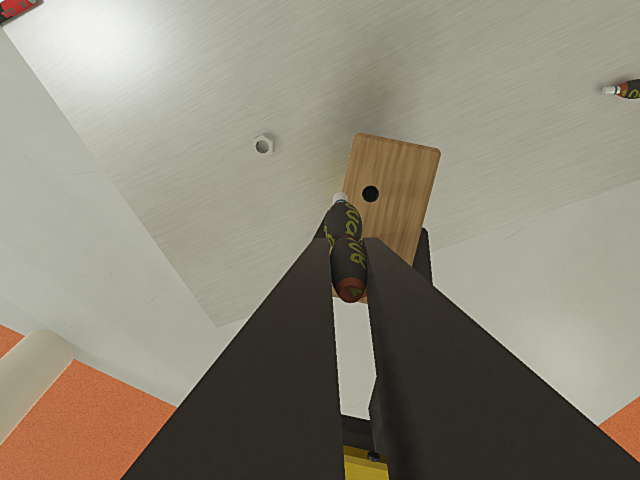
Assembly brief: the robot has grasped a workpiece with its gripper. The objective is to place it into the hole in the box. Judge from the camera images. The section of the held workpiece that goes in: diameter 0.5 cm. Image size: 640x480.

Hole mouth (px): [370, 194]
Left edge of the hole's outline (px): [362, 193]
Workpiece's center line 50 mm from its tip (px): [350, 289]
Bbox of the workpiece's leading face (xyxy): [332, 191, 347, 205]
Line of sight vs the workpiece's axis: 26°
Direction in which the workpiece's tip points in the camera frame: [-0.01, -0.52, 0.86]
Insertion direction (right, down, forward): [0.07, -0.22, 0.97]
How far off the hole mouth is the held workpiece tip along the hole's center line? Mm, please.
Unclear from nearly end-on: about 0 to 17 mm. A side view would help.
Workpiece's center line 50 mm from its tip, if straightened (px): [335, 227]
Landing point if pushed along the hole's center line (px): [340, 194]
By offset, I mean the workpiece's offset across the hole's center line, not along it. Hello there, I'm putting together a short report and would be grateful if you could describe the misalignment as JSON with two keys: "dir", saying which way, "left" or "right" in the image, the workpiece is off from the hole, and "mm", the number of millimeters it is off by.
{"dir": "left", "mm": 10.8}
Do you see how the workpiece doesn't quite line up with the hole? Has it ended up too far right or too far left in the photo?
It's ended up too far left.
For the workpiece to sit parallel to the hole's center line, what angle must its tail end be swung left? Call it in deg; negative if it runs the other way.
4
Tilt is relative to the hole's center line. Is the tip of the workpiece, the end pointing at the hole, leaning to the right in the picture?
No
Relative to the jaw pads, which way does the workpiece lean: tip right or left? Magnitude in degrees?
0°
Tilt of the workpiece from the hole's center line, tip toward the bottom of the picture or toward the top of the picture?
Up
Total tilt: 19°
